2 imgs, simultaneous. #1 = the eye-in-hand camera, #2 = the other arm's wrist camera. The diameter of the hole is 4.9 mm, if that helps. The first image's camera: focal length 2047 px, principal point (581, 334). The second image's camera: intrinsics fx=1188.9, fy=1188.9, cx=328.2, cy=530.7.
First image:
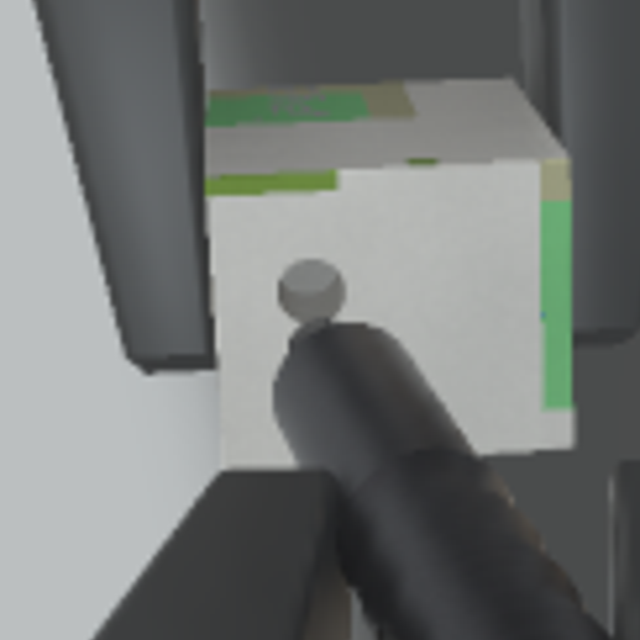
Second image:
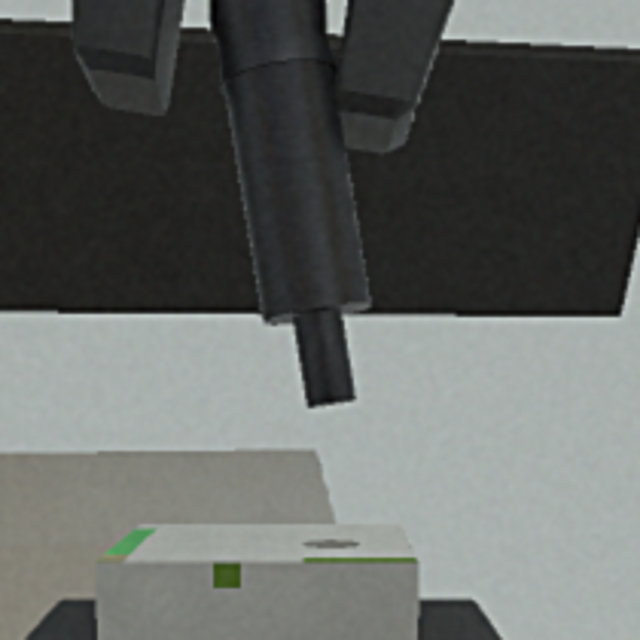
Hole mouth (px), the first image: (311, 292)
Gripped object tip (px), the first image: (319, 347)
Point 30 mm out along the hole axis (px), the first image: (334, 443)
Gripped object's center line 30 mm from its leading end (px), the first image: (440, 558)
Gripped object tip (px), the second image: (331, 404)
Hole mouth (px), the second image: (331, 544)
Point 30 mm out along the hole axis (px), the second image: (331, 184)
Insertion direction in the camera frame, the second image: [0.00, 0.99, 0.14]
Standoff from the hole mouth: 12 mm
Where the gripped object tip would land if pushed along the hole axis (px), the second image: (331, 543)
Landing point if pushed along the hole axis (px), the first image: (311, 294)
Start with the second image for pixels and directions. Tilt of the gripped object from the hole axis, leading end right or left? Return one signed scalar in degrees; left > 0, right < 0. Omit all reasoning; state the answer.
-9
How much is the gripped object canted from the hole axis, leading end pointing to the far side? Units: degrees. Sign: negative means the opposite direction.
-4
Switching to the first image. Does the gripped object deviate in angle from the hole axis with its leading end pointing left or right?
Left
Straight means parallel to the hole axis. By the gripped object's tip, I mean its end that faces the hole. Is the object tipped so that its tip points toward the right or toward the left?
Its tip points toward the left.
